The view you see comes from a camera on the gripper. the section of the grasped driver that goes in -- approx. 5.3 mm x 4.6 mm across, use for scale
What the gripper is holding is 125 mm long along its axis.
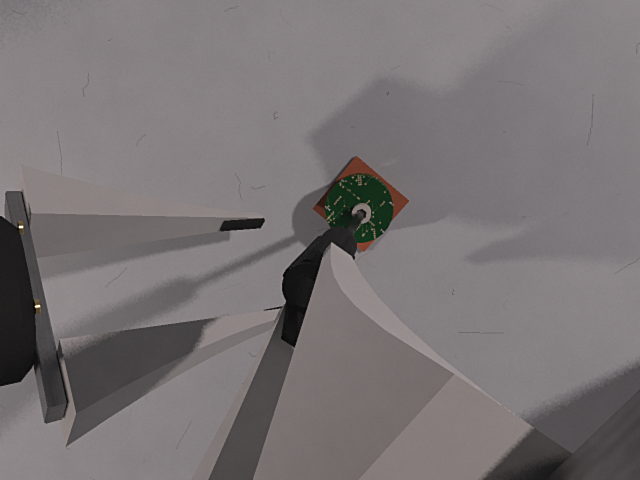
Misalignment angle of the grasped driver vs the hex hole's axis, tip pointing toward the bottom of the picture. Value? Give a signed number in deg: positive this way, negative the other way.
-1.4
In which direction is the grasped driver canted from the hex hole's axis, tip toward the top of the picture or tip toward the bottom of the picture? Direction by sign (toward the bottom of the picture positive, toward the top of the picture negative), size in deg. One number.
-1.4
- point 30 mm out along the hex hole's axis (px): (359, 223)
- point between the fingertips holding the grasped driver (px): (314, 281)
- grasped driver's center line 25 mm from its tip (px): (353, 224)
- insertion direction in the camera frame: [0.11, -0.19, 0.97]
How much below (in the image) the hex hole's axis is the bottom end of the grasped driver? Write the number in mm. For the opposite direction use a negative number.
0
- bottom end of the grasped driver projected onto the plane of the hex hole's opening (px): (359, 214)
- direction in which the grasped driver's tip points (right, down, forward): [0.20, -0.21, 0.96]
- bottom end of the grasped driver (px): (359, 215)
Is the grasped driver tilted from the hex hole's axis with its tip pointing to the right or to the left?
right
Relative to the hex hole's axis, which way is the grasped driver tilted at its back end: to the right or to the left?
left
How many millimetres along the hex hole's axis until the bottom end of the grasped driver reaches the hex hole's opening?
Can't tell exactly from nearly end-on: probably 0 to 16 mm. A look from the side would settle it.
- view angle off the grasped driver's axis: 11.7°
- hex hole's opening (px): (361, 214)
